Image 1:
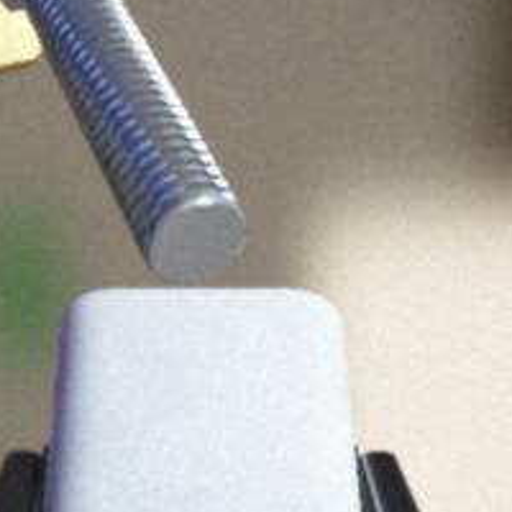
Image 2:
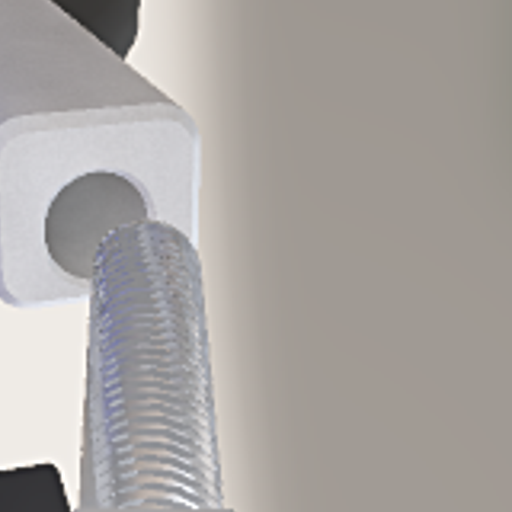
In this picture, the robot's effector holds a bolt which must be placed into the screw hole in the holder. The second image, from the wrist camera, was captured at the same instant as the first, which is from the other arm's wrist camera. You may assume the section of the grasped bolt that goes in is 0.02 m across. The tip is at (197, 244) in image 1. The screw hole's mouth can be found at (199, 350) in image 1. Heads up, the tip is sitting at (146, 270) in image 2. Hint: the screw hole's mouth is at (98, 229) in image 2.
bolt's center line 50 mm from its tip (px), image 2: (149, 402)
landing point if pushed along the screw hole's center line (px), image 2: (98, 216)
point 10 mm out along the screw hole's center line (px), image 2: (115, 248)
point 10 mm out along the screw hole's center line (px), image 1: (199, 305)
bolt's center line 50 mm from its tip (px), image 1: (112, 81)
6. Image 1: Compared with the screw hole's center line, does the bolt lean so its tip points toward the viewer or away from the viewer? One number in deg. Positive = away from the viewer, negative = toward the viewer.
+1
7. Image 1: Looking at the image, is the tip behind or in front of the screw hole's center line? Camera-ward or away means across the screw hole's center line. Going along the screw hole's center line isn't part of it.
behind
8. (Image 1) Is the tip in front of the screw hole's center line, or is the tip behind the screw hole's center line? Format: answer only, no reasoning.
behind
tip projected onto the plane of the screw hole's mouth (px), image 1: (198, 360)
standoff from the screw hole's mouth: 2.7 cm
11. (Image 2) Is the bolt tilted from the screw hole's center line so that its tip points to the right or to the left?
right
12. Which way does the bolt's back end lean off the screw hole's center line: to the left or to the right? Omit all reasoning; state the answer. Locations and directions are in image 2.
left
